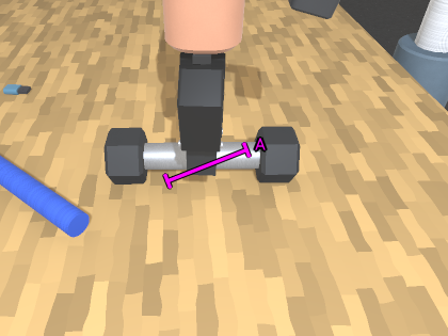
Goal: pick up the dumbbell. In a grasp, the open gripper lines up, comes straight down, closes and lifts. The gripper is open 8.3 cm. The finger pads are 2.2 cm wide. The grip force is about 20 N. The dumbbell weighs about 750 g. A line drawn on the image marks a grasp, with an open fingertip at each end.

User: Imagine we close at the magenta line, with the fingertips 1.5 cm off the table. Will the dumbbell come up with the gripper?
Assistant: No.
